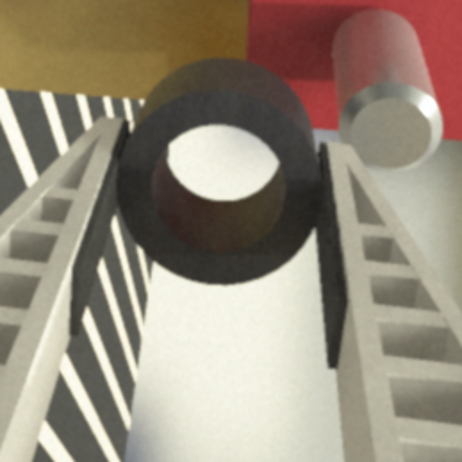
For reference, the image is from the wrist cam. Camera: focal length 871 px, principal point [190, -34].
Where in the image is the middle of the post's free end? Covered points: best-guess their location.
[391, 134]
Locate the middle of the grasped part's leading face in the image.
[223, 144]
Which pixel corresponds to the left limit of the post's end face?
[350, 133]
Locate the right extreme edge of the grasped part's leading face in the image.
[314, 144]
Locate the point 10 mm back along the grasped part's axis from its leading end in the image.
[220, 167]
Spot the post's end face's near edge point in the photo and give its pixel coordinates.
[392, 98]
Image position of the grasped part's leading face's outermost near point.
[220, 57]
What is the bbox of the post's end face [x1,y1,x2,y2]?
[350, 98, 432, 168]
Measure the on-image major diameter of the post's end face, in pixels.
81
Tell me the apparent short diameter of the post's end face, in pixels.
70
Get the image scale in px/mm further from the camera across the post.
5.2
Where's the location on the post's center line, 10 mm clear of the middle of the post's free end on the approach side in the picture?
[397, 165]
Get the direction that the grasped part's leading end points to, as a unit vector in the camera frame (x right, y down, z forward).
[0.07, -0.15, 0.99]
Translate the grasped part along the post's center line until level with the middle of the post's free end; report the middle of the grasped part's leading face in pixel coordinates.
[225, 128]
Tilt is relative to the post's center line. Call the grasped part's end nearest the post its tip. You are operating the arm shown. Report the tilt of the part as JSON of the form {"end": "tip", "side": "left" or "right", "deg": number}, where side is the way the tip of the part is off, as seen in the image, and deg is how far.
{"end": "tip", "side": "left", "deg": 3}
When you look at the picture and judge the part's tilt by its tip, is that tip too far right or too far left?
The tip is too far left.
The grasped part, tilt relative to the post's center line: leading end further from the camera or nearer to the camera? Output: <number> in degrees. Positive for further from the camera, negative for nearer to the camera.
10
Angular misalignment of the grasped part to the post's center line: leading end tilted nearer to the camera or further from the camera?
Further
